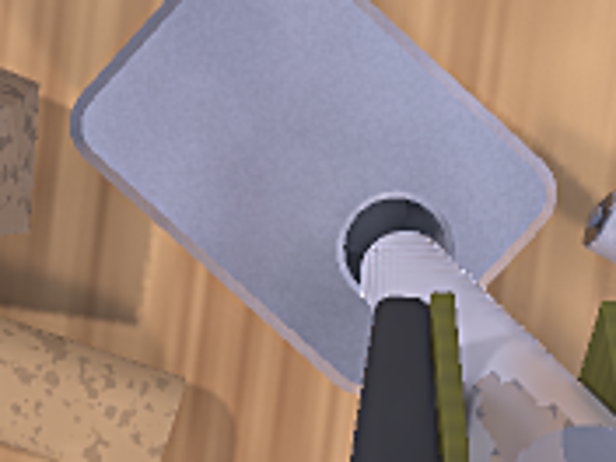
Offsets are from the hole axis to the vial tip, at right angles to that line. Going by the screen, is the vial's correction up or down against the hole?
The correction is up on the screen.
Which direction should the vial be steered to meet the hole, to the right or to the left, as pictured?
It should be steered to the right.
